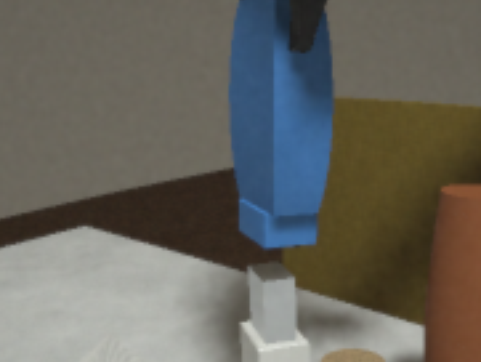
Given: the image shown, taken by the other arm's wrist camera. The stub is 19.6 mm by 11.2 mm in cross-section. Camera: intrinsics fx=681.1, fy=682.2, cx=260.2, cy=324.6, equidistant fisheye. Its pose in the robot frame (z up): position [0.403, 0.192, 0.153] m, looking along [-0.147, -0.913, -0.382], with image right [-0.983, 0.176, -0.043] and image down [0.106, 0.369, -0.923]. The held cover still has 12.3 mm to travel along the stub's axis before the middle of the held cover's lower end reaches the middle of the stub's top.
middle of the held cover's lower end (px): [276, 236]
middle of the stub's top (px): [270, 271]
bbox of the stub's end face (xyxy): [248, 261, 295, 281]
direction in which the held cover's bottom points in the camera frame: [0.00, 0.93, 0.37]
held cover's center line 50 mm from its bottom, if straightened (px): [270, 87]
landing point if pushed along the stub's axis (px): [277, 271]

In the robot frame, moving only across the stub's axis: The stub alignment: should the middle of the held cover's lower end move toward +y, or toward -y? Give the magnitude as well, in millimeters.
Hard to tell from this view: probably between 8.0 mm -y and 4.0 mm +y. A closer look or another angle would help.

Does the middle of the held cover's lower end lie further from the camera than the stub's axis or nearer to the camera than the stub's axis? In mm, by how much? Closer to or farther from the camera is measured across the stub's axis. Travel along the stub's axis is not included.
Can't tell exactly from this view: somewhere between 9.0 mm nearer and 4.0 mm further. A closer look or another angle would help.

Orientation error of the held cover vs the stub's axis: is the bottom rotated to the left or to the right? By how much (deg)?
left, 2°

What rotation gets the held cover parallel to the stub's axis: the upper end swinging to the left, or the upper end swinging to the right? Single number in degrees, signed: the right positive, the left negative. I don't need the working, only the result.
-2

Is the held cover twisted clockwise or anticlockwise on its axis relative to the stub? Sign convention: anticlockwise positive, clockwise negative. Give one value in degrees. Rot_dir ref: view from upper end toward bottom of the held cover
5

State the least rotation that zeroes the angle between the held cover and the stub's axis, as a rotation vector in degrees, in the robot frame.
[0, 2, 0]

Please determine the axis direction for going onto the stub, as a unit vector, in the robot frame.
[0.00, 0.00, -1.00]

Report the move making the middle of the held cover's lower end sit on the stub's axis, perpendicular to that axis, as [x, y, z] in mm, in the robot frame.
[2.3, -0.6, 0.0]

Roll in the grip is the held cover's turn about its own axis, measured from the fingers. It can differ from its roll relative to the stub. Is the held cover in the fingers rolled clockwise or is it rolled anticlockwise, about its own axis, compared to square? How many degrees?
anticlockwise, 5°
